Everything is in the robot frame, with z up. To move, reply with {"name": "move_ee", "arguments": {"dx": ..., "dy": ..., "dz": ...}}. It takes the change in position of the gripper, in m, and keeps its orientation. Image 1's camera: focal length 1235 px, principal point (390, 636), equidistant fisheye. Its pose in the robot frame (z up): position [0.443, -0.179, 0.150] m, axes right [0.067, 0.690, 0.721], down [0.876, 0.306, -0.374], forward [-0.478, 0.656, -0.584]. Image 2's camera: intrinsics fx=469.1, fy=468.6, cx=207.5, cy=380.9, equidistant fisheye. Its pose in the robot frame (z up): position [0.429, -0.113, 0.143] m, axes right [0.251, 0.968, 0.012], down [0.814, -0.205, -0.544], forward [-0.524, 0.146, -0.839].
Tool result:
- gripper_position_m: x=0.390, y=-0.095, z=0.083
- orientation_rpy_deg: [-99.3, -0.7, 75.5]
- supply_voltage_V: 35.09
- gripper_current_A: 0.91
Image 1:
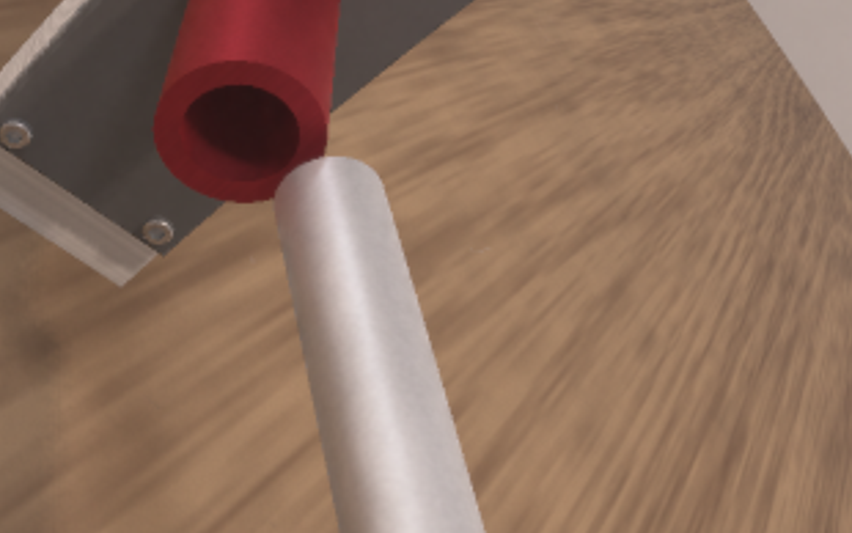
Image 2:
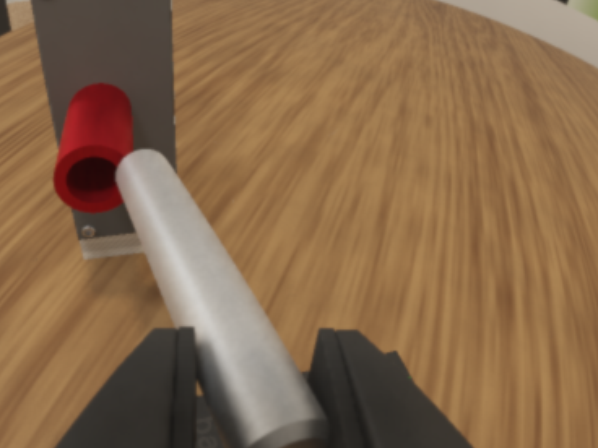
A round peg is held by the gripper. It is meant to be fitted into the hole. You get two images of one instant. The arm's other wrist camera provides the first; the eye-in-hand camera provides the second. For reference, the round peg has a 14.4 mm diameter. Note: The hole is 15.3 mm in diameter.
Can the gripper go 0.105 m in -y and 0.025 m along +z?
{"name": "move_ee", "arguments": {"dx": 0.000, "dy": -0.105, "dz": 0.025}}

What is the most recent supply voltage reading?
35.09 V
